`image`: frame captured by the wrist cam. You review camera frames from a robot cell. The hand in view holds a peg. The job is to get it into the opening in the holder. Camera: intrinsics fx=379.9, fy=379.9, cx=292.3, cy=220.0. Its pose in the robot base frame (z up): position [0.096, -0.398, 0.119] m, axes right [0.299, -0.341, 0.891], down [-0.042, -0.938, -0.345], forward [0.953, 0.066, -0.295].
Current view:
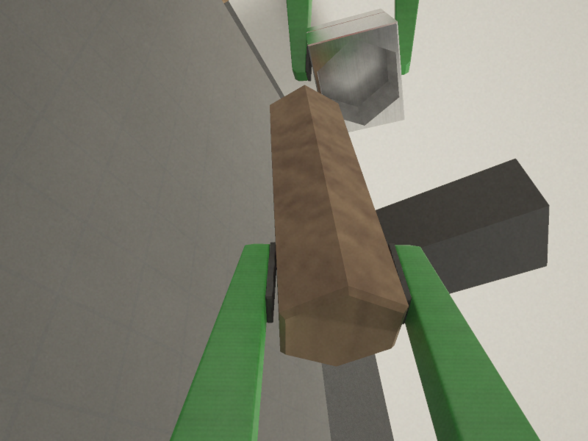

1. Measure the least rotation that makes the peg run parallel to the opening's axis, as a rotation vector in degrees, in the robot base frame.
[1, -1, -7]
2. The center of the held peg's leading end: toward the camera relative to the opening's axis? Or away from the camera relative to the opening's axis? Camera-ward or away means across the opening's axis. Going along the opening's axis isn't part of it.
away
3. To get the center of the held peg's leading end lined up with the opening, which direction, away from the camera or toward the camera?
toward
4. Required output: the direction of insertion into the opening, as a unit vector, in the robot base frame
[0.80, 0.60, -0.03]
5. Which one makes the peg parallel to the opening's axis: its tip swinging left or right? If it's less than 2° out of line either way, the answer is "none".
right
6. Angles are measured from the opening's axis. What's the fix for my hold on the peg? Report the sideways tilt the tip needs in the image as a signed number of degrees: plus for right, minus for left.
3°
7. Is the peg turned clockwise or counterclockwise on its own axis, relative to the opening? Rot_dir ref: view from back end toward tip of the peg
clockwise
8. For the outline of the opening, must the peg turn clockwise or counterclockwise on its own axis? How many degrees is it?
counterclockwise, 14°
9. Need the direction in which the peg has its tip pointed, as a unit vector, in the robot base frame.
[0.71, 0.70, -0.04]
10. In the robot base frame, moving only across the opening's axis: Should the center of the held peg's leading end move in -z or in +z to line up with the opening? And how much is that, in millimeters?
+z, 22.2 mm
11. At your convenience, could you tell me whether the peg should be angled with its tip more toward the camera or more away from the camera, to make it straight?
Away
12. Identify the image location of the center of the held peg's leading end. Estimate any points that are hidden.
[303, 121]
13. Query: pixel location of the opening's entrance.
[359, 84]
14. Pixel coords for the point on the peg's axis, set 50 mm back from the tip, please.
[319, 213]
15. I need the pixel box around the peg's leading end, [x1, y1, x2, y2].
[272, 89, 334, 149]
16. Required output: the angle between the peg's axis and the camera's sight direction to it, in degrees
28°
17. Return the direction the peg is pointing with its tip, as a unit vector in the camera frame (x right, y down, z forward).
[-0.06, -0.67, 0.74]
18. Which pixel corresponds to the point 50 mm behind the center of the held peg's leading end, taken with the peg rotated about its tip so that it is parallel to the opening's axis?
[305, 197]
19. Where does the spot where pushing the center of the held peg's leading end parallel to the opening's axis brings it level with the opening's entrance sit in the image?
[303, 112]
